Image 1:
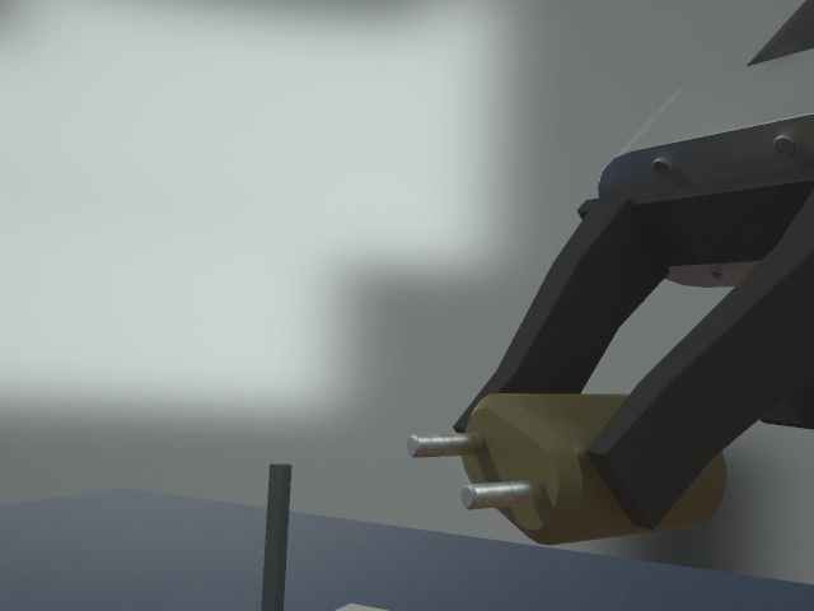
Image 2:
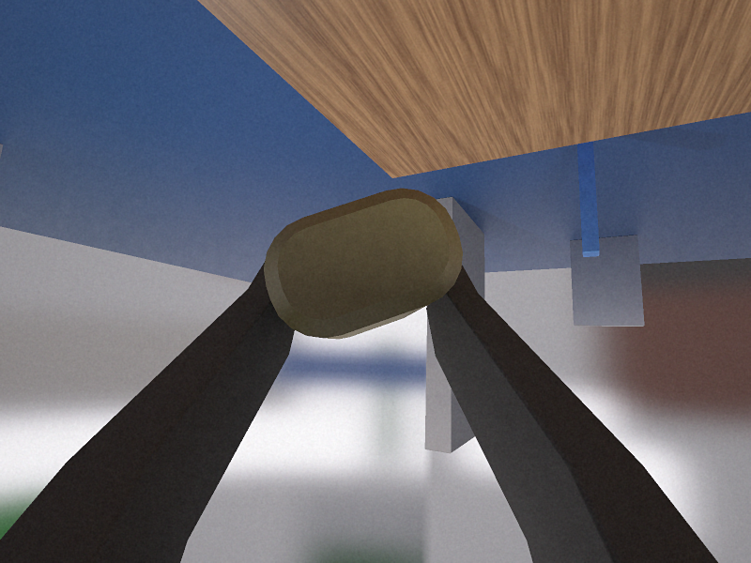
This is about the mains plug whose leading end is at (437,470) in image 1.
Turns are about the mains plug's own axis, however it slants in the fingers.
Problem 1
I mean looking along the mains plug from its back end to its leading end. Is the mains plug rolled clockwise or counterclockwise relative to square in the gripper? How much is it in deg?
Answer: 20° counterclockwise
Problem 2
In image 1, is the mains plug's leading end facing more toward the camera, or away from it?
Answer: Toward
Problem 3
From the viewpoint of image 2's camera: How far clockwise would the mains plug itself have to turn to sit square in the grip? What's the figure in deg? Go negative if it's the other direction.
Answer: +20
